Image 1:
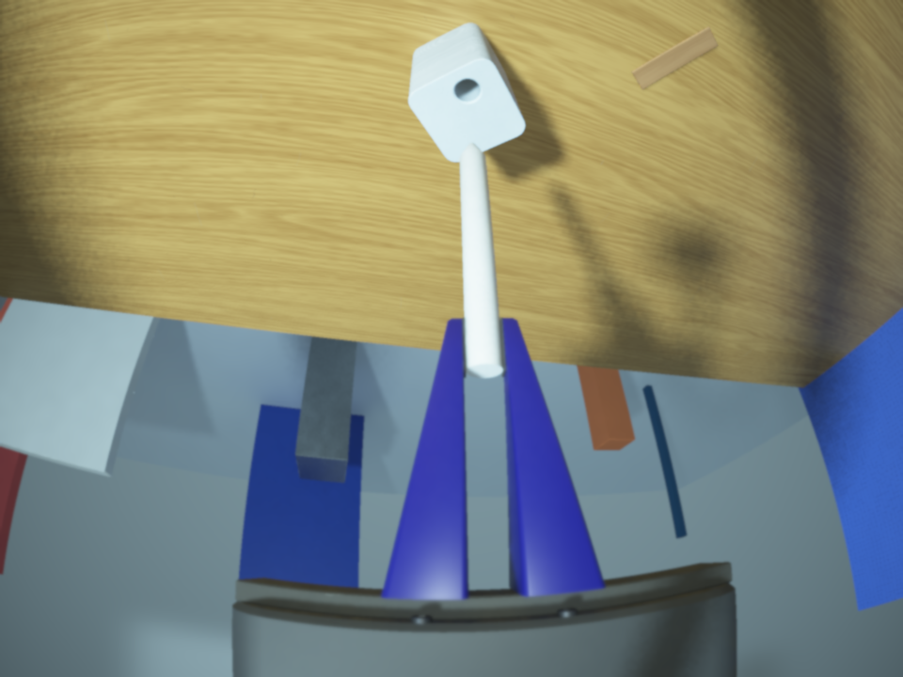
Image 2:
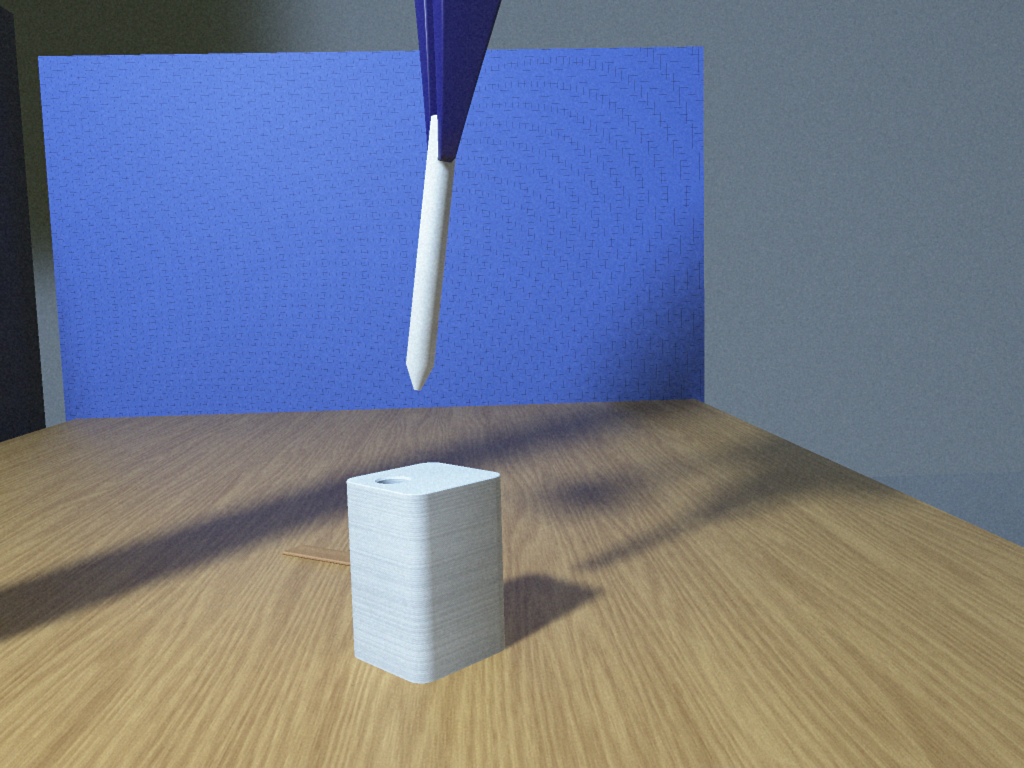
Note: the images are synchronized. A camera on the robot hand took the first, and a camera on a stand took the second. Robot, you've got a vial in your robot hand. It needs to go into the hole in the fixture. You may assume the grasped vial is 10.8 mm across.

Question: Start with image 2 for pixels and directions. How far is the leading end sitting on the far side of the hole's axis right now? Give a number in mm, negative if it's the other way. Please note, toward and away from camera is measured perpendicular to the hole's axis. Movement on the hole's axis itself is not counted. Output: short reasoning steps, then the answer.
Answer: Image 2: leading end at (417, 389), hole at (393, 480)
Image 1: leading end at (471, 144), hole at (467, 91)
Let g be the gap along the axis, d the offset away from image 2's camera, and s the offset to the right in image 2
s ≈ 10.7 mm
In image 2 it looks 34.1 mm out along the axis: 0.98 g + 0.2 d = 34.1
In image 1 it looks -2.3 mm across the axis (right is positive): 0.94 d - 0.35 s = -2.3
Solving: g = 34.5 mm, d = 1.5 mm
=> 1.5
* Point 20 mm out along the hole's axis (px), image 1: (470, 108)
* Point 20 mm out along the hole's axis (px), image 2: (391, 428)
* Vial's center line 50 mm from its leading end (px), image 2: (430, 260)
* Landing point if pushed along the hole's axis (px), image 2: (420, 477)
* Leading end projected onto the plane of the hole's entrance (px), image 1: (466, 110)
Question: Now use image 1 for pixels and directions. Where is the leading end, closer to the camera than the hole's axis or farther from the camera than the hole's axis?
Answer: Farther
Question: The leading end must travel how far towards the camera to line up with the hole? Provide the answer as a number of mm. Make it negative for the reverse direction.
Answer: 10.6
